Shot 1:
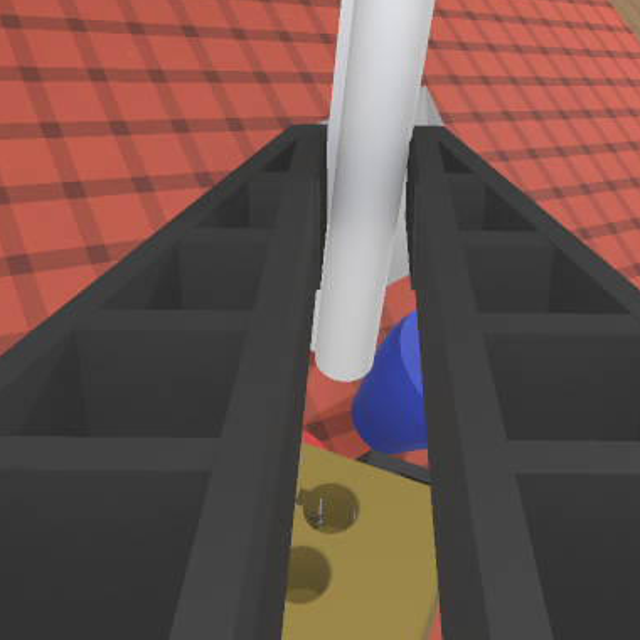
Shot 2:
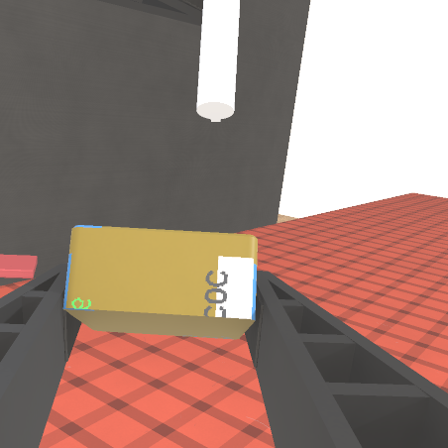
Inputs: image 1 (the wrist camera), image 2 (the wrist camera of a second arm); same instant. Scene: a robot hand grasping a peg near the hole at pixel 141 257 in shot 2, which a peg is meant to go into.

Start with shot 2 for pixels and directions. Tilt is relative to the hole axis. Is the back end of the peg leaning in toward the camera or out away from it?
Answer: toward
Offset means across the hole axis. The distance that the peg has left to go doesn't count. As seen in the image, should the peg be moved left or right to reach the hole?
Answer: Left
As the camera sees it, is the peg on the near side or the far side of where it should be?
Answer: the near side
